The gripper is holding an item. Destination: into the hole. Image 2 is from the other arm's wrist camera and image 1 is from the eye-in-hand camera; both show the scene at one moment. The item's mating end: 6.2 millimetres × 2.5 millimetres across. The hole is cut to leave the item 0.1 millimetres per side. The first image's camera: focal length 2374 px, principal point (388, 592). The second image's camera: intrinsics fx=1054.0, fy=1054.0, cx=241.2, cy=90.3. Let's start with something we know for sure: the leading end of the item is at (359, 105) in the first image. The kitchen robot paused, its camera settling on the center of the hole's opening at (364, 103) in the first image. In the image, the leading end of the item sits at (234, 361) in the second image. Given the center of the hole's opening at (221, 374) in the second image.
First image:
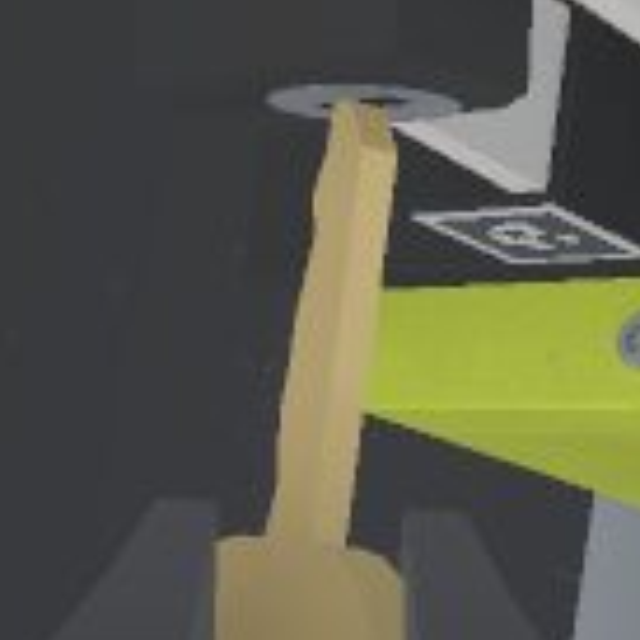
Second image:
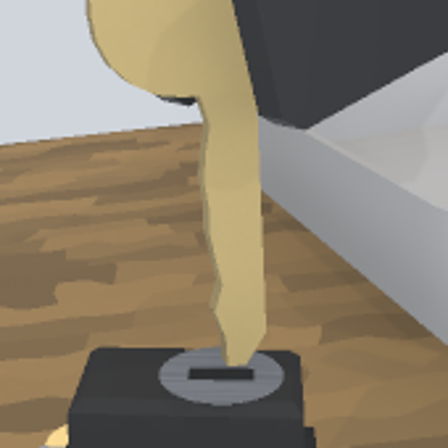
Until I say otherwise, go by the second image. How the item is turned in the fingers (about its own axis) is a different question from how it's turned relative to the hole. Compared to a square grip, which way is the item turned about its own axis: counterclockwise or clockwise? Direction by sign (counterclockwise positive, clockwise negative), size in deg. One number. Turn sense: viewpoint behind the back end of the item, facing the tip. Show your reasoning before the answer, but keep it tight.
Across its tip, its midline runs from (224, 362) to (242, 359)
Square in the fingers, that would run from (227, 364) to (240, 358)
So it's rolled about 31° clockwise
So: -31
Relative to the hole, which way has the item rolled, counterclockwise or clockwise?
Counterclockwise
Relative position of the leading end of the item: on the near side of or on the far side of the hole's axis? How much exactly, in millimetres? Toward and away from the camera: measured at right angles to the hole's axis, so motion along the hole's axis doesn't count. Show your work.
The second image: tip at (234, 361), hole at (221, 374)
The first image: tip at (359, 105), hole at (364, 103)
Let g be the gap along the axis, d the offset away from the second image's camera, and s the offset to the right in the second image
s ≈ 1.2 mm
In the second image it looks 1.2 mm out along the axis: 0.9 g + 0.44 d = 1.2
In the first image it looks -0.3 mm across the axis (right is positive): -0.68 d + 0.74 s = -0.3
Solving: g = 0.5 mm, d = 1.7 mm
So: 1.7 mm to the far side
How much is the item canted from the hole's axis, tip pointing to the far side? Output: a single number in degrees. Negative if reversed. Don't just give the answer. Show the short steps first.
If it were straight, the item would be seen about 65° from end-on
It's seen about 69° from end-on
Its back end leans 69 - 65 = 4° to the far side, so its tip points to the near side
So: -4
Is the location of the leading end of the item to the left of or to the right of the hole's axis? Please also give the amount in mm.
1.2 mm right
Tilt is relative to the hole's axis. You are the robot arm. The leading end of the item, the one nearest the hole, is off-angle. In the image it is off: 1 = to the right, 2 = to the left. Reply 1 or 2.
1
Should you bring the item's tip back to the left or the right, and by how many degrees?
The left, 3°
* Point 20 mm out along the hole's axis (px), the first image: (351, 426)
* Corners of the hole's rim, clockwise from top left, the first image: (310, 104), (389, 95), (418, 103), (340, 111)
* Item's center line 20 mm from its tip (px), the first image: (316, 430)
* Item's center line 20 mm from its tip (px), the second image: (225, 162)
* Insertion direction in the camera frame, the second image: [-0.01, 0.98, 0.19]
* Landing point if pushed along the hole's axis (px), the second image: (233, 366)
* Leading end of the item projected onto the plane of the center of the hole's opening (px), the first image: (359, 97)
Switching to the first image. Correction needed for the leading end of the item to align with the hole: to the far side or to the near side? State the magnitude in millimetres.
2.1 mm to the far side
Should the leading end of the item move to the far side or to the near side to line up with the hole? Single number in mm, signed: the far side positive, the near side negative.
2.1
